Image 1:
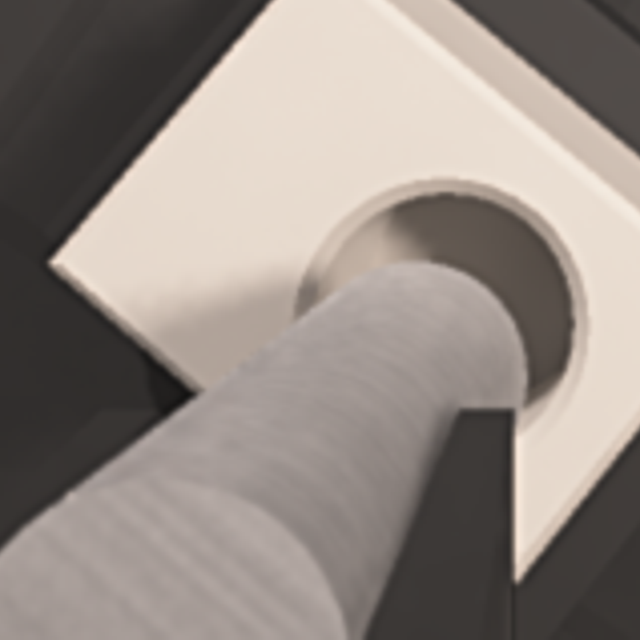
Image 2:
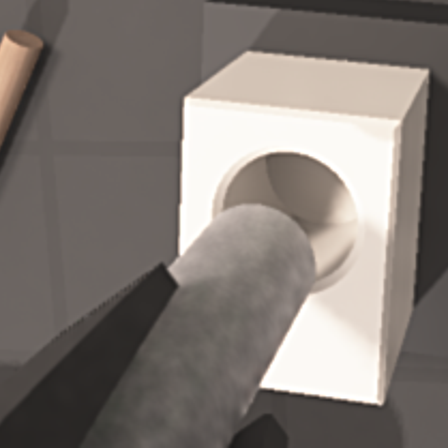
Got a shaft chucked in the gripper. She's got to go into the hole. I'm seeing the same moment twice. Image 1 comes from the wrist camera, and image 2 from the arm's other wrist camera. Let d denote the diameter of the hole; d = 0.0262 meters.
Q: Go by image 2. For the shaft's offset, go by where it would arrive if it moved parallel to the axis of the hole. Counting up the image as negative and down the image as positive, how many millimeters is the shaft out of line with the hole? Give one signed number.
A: -1.1 mm
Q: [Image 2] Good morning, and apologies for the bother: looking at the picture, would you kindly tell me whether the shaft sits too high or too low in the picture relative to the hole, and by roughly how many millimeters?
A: Too high, by 1.1 mm
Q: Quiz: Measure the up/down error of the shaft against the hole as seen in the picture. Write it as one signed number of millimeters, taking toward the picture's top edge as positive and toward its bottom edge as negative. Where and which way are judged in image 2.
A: +1.1 mm
